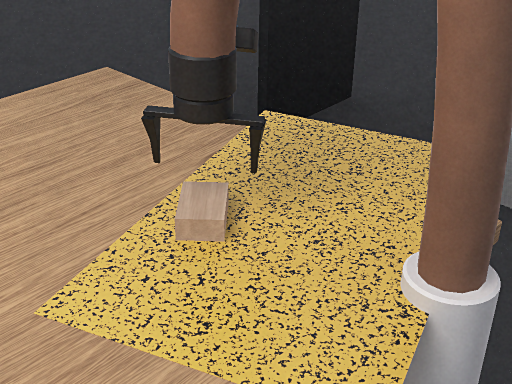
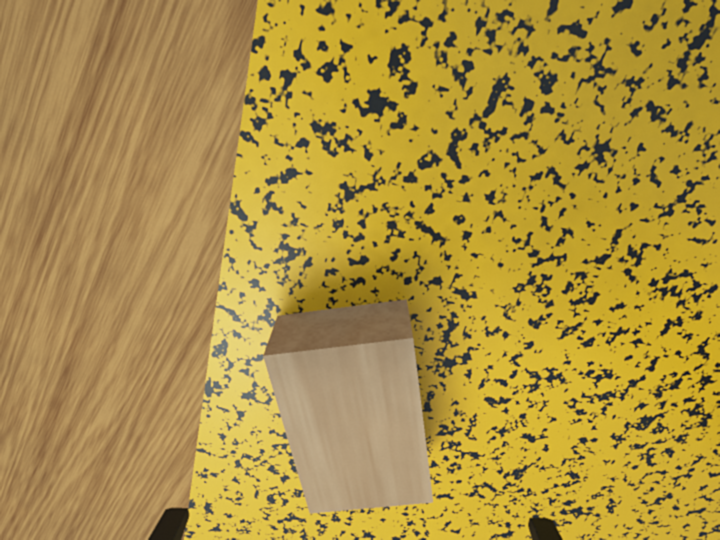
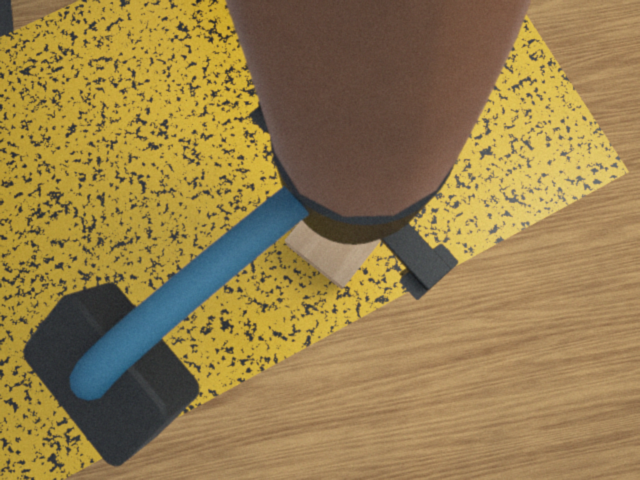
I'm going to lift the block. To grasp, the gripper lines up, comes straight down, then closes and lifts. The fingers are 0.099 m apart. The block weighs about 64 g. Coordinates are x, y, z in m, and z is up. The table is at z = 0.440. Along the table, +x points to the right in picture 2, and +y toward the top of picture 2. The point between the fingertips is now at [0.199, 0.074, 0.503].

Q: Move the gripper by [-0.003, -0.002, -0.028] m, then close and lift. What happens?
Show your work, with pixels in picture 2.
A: Open fingertips: [211, 442] and [493, 450]
Their height above the table: 0.035 m
Way in: clear.
Between the pads: nothing. They close 0.009 m short of it.
Answer: The fingers miss it, and close on air.

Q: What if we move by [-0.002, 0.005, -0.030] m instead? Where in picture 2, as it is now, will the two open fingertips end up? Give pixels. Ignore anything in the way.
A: [211, 423] and [495, 430]

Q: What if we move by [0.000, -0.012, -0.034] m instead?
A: [227, 449] and [493, 456]

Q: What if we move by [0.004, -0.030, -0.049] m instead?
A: [251, 453] and [487, 460]
